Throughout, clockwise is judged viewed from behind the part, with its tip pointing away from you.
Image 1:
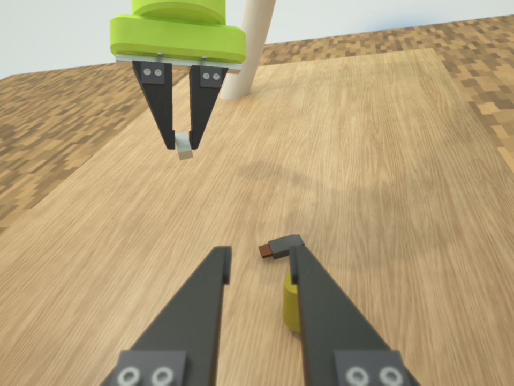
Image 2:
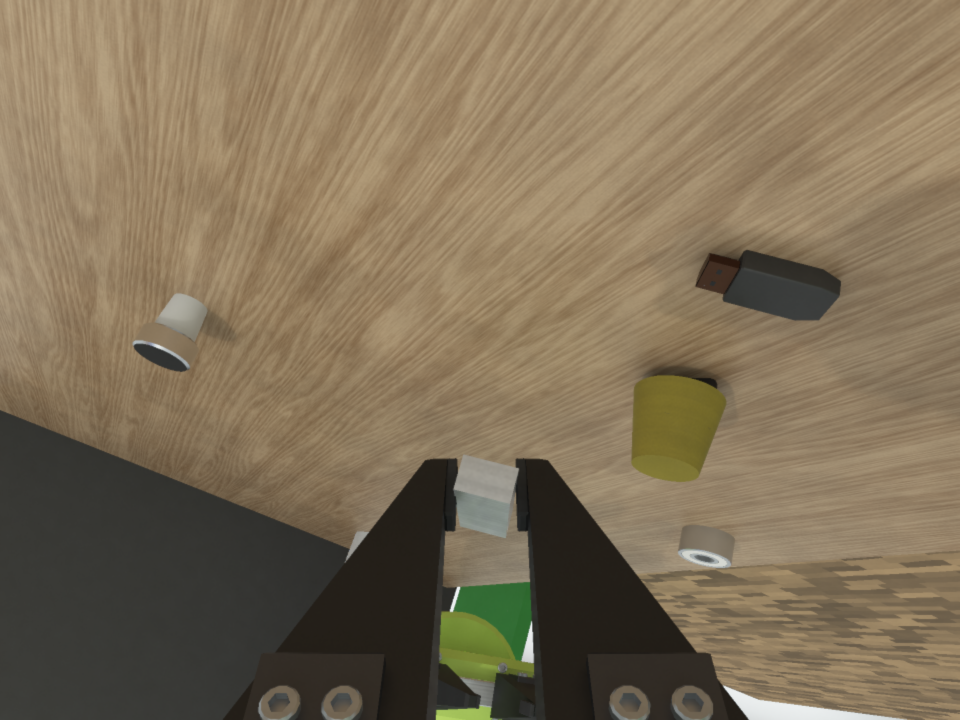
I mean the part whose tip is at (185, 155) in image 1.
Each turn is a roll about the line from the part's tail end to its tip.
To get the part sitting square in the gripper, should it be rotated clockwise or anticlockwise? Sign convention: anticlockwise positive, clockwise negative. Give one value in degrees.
15
